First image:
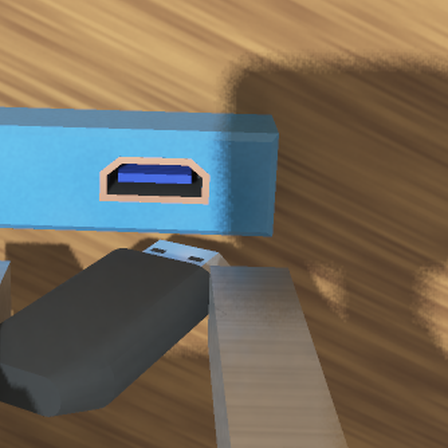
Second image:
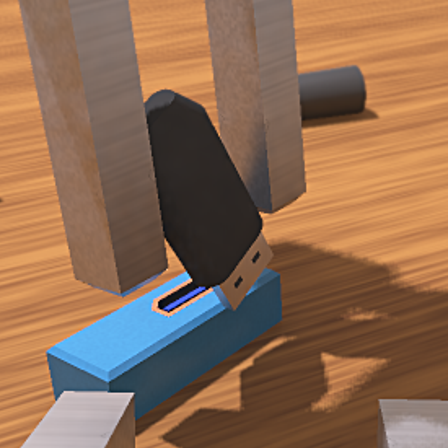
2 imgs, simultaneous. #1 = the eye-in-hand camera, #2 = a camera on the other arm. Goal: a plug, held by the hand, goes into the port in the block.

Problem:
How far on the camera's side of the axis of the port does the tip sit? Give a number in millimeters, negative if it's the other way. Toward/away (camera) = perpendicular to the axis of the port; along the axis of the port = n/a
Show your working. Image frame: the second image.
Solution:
The second image: tip at [246, 280], port at [185, 294]
The first image: tip at [189, 259], port at [154, 180]
Let g be the gap along the axis, d the offset away from the second image's camera, and s the offset to the right in the second image
s ≈ 11.9 mm
In the second image it looks 1.4 mm out along the axis: 0.88 g + 0.48 d - 0.02 s = 1.4
In the first image it looks 11.7 mm out along the axis: 0.32 g - 0.67 d + 0.67 s = 11.7
Solving: g = 3.9 mm, d = -3.7 mm
Answer: 3.7
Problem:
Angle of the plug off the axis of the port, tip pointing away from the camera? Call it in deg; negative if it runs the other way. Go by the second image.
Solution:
20
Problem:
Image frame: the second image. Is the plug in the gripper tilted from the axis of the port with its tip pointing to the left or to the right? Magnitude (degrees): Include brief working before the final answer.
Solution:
Tip at [246, 280]
30 mm back along its center line: [183, 173]
If it were straight, that would be at [236, 131]
The difference has a component of 56.5 px to the left
At about 5.81 px/mm, that's 56.5 / 5.81 = 9.7 mm
Its tail end leans asin(9.7 / 30) = 19° that way, so its tip points to the right
Answer: right, 19 degrees
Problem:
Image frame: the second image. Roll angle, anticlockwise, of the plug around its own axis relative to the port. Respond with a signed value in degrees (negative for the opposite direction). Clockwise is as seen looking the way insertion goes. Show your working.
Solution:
Across its tip, its midline runs from [226, 308] to [265, 253]
Matched to the port, that would run from [225, 308] to [265, 253]
So it's rolled about 1° anticlockwise
Answer: 1
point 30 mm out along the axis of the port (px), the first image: [150, 258]
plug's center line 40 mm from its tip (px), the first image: [37, 374]
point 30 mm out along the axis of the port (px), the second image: [170, 149]
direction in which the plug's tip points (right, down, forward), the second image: [0.32, 0.61, 0.73]
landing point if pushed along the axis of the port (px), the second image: [247, 297]
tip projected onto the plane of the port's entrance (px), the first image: [188, 249]
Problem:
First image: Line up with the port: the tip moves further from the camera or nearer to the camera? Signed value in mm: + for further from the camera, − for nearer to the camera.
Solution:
-11.3
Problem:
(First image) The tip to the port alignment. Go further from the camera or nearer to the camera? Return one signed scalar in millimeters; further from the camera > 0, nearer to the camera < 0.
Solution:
-11.3
